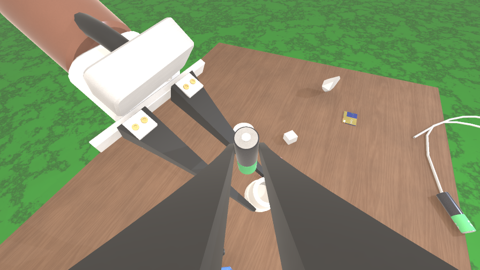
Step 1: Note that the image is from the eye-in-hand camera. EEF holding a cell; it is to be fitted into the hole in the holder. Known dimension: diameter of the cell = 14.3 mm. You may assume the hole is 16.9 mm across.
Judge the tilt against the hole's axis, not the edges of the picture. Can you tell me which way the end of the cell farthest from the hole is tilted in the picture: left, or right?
Left
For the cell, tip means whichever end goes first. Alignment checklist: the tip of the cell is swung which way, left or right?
right
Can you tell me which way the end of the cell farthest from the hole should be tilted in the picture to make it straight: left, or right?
Right
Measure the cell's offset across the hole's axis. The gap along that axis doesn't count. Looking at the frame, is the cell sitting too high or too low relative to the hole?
Too high
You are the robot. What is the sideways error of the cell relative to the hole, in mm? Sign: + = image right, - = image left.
-19.8 mm
